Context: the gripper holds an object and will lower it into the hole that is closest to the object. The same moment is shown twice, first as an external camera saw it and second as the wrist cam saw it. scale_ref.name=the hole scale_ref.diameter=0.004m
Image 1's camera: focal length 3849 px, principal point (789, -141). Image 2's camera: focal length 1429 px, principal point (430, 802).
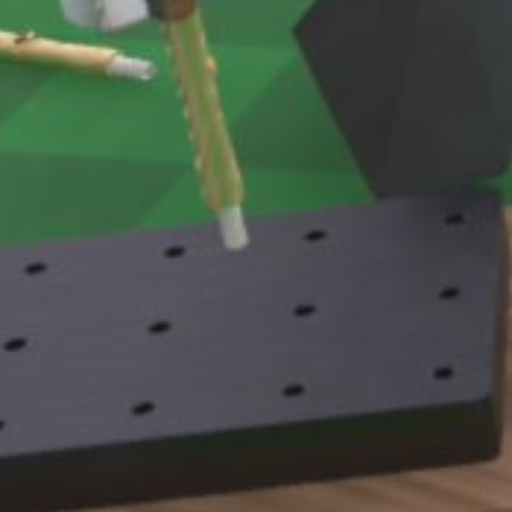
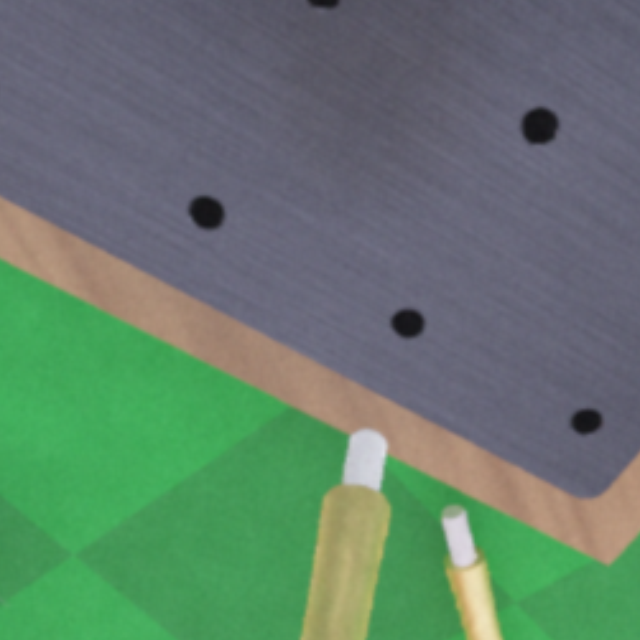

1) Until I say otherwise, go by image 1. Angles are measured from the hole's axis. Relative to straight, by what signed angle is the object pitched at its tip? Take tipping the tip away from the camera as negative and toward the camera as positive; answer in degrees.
-7°
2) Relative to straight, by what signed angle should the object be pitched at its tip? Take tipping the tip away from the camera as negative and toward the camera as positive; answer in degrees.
+7°
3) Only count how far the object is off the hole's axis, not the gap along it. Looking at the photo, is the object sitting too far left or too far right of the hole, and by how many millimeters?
Too far left, 5 mm
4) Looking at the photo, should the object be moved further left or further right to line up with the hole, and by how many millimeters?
Further right, 5 mm
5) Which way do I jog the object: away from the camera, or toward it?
toward
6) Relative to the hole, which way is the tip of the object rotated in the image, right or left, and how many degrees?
Right, 3 degrees
